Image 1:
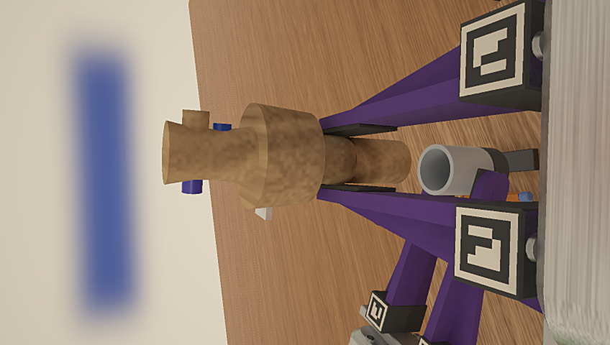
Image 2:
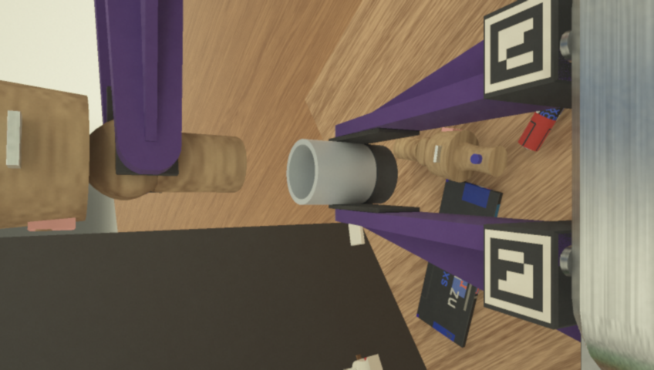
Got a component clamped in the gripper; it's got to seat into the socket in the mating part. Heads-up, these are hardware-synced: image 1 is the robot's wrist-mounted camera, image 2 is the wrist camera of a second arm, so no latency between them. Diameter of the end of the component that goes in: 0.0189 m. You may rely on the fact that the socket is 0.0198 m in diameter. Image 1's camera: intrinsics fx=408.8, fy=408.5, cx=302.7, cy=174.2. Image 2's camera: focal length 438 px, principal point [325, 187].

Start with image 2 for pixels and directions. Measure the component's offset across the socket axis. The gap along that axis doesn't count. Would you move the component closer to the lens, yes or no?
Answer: Yes

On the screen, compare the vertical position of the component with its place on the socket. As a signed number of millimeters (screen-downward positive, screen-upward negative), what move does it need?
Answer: +1.6 mm

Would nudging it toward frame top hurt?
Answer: Yes

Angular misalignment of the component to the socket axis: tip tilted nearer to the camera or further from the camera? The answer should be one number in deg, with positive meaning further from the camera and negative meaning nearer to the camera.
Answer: 0

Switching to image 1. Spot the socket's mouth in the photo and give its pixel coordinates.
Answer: [434, 169]

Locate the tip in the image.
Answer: [397, 162]

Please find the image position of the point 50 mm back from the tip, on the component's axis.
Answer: [292, 157]

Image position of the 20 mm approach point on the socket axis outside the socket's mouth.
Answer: [399, 168]

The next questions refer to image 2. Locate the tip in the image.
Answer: [237, 164]

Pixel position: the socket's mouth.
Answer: [301, 171]

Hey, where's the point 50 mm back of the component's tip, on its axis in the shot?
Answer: [64, 157]

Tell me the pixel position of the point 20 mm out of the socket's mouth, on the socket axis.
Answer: [248, 170]

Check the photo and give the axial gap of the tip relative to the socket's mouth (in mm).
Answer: 23.0 mm

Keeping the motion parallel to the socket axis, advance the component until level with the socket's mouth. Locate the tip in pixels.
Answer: [297, 167]

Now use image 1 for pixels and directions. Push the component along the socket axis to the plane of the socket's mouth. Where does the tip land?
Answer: [438, 164]

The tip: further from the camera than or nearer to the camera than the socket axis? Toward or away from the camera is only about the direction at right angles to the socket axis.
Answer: Nearer

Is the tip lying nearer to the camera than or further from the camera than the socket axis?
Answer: Nearer
